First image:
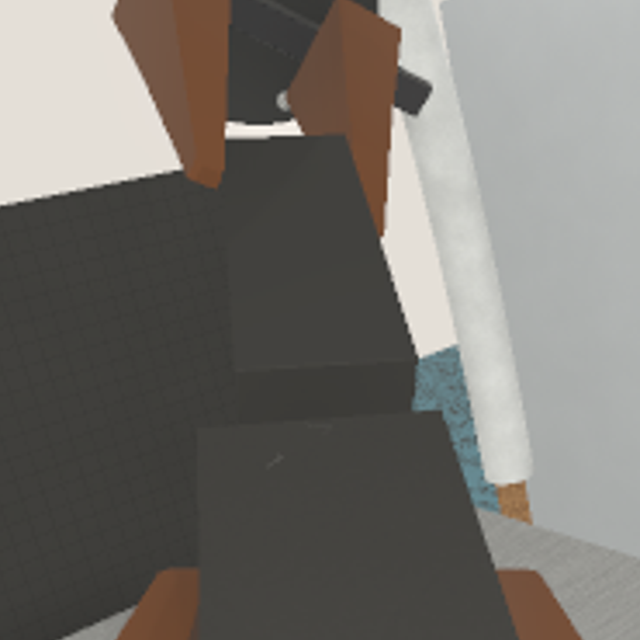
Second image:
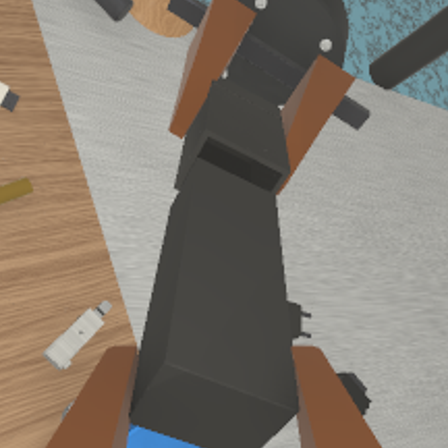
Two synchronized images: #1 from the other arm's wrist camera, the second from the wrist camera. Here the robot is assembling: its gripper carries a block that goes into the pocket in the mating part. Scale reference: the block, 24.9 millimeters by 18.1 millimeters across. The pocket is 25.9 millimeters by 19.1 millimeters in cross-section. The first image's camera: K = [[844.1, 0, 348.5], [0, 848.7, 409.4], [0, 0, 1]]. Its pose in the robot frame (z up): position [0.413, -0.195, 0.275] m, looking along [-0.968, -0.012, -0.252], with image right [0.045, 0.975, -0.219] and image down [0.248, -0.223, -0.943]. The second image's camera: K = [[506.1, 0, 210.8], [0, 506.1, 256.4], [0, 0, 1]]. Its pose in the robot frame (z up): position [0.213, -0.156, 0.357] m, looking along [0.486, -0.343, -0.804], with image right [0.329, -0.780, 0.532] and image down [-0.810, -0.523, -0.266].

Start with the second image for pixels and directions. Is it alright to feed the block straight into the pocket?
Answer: Not yet. Move the block 0.2 cm to the right and 0.1 cm further from the camera. Then push it straight in.

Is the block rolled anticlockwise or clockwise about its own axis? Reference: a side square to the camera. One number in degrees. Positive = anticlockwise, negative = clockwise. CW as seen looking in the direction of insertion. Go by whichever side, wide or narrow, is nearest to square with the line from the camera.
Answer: -25

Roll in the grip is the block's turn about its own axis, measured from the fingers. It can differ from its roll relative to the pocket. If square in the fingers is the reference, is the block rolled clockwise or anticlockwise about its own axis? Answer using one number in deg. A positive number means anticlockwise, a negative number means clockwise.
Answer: -27

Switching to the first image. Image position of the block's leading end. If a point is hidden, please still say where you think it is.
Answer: (327, 414)

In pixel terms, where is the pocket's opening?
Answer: (321, 484)

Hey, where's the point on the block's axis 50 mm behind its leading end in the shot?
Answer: (294, 235)

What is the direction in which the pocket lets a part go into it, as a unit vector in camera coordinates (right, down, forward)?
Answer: [0.14, 0.65, -0.74]

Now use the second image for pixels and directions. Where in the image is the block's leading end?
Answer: (222, 200)

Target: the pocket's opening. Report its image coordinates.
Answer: (231, 180)

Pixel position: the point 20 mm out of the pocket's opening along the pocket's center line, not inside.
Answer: (230, 214)

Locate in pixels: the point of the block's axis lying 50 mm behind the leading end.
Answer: (215, 321)

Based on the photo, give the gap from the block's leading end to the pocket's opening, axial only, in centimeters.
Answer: 1.4 cm

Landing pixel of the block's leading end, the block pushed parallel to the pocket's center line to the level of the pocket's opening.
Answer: (223, 178)

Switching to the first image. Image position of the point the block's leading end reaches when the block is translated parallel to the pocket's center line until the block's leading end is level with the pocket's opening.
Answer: (340, 485)

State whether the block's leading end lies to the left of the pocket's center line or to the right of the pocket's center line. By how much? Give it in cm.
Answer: right, 0.2 cm

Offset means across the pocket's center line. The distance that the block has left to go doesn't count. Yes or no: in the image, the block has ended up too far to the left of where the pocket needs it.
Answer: No
